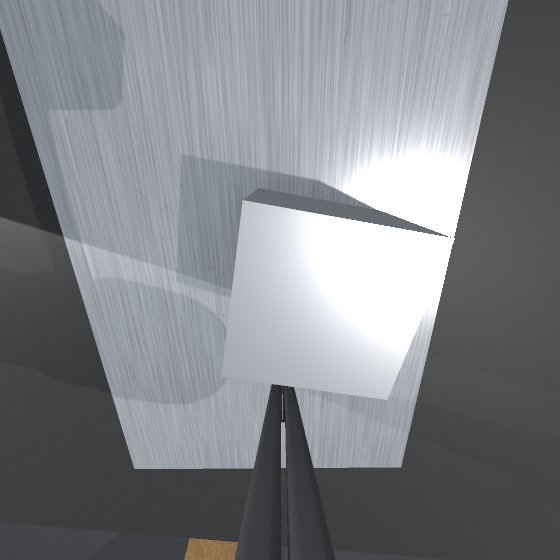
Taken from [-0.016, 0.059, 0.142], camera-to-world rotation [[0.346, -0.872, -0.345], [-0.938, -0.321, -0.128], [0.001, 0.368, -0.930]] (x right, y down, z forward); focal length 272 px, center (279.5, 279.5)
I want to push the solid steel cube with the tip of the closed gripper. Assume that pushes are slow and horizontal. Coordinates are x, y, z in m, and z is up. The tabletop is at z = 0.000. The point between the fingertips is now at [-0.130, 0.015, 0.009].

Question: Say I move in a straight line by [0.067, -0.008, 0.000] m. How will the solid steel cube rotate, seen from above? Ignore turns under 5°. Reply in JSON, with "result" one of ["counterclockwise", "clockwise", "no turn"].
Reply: {"result": "counterclockwise"}

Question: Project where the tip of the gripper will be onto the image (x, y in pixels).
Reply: [339, 296]

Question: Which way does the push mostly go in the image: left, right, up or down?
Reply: up

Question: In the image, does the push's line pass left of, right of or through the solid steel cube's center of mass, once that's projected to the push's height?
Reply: Right of it

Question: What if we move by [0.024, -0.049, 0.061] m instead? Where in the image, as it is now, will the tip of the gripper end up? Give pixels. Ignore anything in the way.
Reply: [418, 482]

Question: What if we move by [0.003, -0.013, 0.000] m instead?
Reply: [303, 386]

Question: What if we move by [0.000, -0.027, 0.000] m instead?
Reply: [322, 395]
